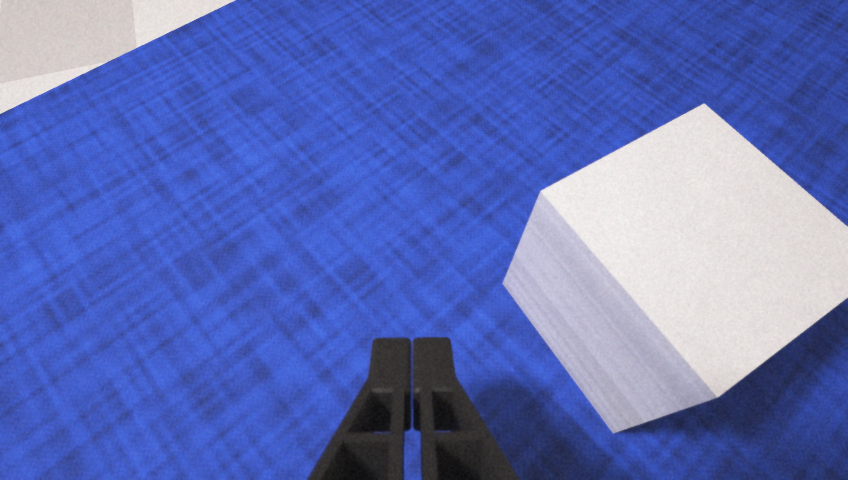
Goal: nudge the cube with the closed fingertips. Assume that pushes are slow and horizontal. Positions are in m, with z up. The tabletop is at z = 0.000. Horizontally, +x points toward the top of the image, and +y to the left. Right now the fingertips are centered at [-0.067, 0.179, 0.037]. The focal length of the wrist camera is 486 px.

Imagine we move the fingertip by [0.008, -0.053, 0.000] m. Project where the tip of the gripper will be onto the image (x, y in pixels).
[664, 318]

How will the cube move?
It slides, and turns counterclockwise by about 20° (seen from above).
